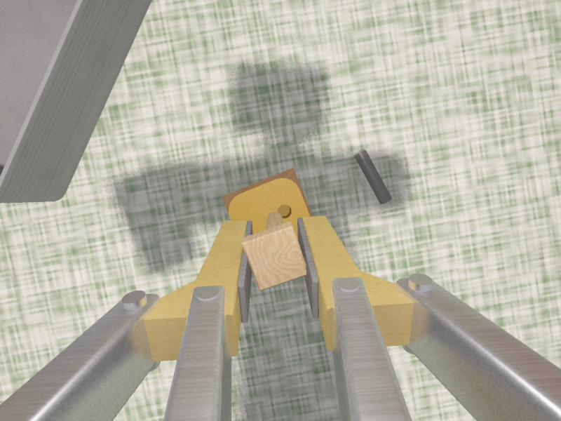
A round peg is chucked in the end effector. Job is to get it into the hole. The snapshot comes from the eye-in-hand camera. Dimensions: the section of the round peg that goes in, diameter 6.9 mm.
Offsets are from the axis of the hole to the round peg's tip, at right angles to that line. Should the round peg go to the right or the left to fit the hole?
It should go to the right.

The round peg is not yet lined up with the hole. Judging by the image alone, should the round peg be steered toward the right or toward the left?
Toward the right

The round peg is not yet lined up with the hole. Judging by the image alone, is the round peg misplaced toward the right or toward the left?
Toward the left

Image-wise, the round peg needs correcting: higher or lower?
Higher

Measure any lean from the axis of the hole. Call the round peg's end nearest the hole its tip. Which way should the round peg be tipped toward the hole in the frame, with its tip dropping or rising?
dropping

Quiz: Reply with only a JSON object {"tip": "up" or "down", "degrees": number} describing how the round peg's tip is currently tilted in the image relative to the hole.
{"tip": "up", "degrees": 7}
